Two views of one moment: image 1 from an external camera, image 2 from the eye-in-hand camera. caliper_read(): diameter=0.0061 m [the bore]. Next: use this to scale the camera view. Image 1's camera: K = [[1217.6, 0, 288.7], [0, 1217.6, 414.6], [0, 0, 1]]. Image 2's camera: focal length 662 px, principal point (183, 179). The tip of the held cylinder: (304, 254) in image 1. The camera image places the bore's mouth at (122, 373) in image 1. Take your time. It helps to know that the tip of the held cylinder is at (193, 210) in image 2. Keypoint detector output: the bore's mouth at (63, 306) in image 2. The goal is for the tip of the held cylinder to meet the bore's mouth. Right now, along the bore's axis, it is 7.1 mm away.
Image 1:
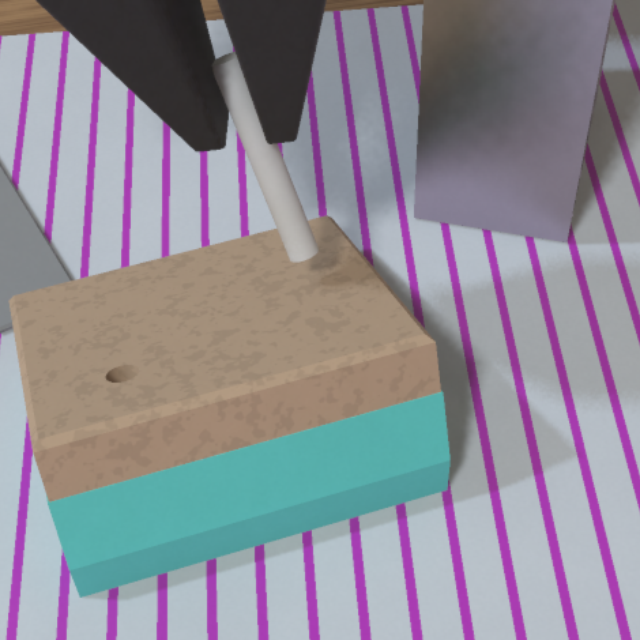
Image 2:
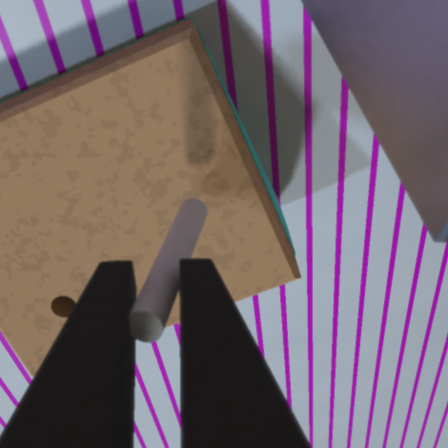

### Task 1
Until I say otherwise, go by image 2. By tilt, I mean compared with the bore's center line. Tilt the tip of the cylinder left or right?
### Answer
Left
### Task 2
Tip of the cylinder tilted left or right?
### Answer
Right
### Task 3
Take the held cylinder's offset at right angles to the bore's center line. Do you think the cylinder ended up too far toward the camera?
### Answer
Yes
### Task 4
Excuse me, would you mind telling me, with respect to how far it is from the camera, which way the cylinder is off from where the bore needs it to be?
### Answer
Too near the camera
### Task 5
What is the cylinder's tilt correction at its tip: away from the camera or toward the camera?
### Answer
The tip needs 2° away from the camera.
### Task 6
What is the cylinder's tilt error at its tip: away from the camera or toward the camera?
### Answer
The tip is off by 2° toward the camera.
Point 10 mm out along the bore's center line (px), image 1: (109, 324)
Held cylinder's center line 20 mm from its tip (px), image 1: (266, 159)
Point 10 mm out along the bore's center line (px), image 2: (56, 333)
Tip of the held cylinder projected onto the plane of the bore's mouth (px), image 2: (193, 195)
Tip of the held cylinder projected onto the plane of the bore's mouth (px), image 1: (309, 287)
